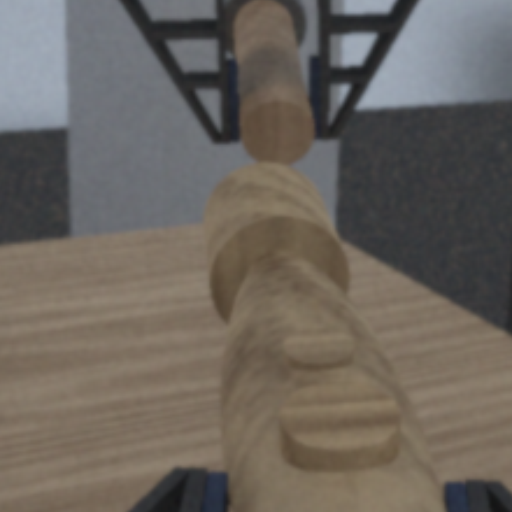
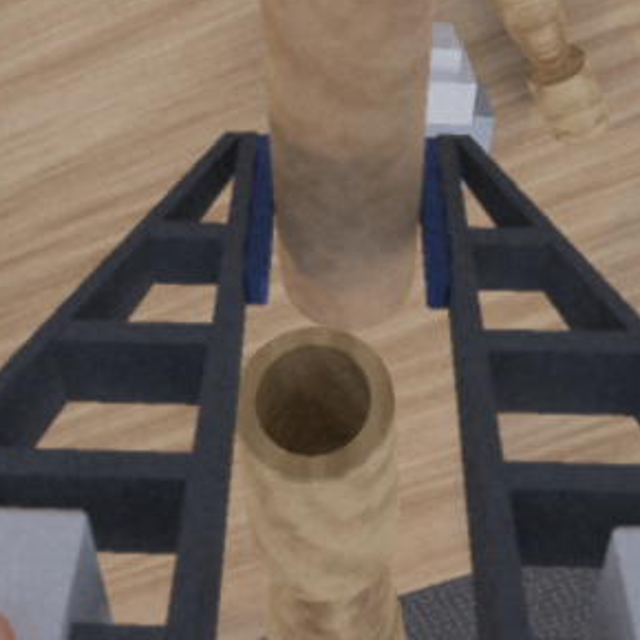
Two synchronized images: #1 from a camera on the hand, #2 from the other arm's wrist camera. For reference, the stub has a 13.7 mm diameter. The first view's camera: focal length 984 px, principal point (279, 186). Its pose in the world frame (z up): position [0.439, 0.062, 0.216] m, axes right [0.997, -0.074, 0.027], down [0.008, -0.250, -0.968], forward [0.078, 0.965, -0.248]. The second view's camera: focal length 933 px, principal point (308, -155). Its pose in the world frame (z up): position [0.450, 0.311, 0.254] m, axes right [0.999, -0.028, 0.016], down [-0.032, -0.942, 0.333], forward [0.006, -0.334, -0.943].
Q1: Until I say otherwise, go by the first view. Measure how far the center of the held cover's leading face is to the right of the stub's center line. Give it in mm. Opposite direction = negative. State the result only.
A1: -4.0
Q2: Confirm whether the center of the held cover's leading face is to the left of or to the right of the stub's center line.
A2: left
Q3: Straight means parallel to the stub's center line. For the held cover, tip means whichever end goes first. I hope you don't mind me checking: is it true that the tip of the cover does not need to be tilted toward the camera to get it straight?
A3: No
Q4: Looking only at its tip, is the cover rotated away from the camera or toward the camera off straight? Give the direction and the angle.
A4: Away from the camera, 10°
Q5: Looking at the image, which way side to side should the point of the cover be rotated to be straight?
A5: Right
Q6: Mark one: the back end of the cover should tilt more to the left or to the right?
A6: left
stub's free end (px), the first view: (278, 134)
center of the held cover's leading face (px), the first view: (264, 219)
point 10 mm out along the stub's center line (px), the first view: (281, 160)
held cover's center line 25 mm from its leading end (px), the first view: (281, 287)
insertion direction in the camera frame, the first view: [-0.06, -0.50, 0.86]
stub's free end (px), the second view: (346, 263)
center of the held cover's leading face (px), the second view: (313, 397)
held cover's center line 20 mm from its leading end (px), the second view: (322, 500)
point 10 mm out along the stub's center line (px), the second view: (346, 316)
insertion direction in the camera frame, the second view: [-0.02, -0.82, -0.57]
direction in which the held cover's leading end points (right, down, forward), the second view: [-0.06, -0.91, -0.42]
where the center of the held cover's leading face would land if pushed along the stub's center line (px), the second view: (307, 260)
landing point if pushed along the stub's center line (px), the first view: (256, 136)
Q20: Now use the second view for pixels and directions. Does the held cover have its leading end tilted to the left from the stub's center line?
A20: yes
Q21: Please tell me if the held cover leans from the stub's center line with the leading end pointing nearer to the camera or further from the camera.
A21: further
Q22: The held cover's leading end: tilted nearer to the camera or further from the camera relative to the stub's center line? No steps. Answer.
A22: further
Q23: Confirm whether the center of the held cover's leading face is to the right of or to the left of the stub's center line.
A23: left
